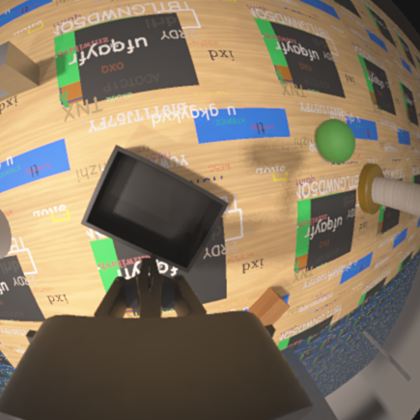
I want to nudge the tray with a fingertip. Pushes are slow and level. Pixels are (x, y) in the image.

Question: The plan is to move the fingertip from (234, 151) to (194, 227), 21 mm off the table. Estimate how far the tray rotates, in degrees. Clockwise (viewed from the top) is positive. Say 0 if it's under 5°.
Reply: 33
